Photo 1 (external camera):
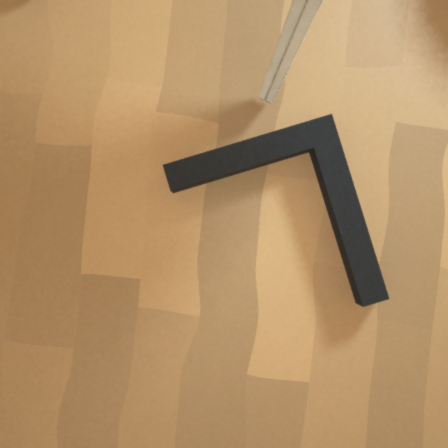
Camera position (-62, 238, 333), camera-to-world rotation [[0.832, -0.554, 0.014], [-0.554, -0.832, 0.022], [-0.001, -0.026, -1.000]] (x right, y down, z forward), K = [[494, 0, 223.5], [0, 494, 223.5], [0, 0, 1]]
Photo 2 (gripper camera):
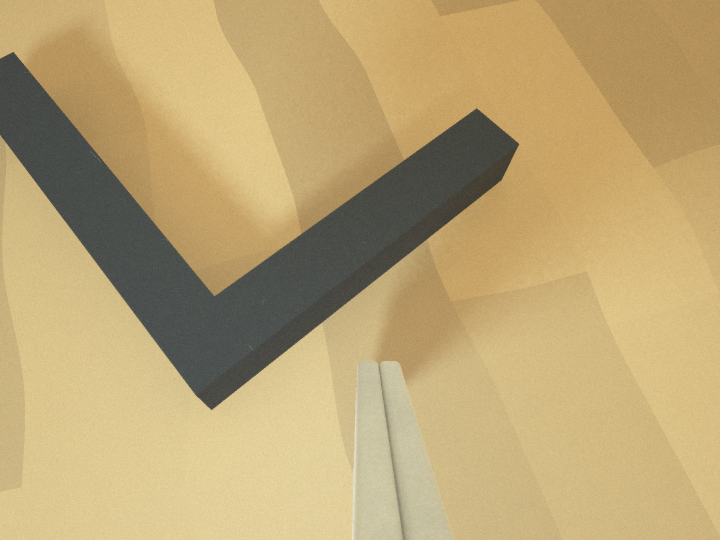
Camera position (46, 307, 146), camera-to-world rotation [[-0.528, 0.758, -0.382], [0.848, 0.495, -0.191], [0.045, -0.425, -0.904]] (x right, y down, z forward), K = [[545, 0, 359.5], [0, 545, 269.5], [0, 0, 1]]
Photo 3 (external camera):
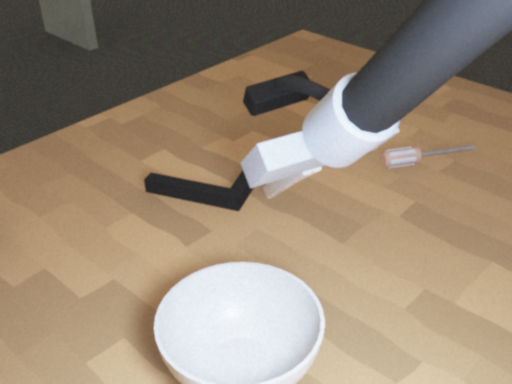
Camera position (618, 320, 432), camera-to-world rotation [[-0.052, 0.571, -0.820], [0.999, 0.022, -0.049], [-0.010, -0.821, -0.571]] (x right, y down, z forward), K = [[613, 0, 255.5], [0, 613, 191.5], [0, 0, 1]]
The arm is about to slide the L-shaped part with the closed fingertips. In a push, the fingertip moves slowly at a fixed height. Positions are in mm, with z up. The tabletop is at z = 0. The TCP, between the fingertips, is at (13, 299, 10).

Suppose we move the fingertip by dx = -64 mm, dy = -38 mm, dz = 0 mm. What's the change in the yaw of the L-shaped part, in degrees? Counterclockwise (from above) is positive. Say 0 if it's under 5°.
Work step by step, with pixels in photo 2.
The push goes from (377, 385) to (378, 146).
In photo 2, it goes mostly up.
The center of mass is at (224, 222).
The push's line passes right of the center of mass.
Pushing up, right of the center of mass, turns it counterclockwise.
Answer: 25
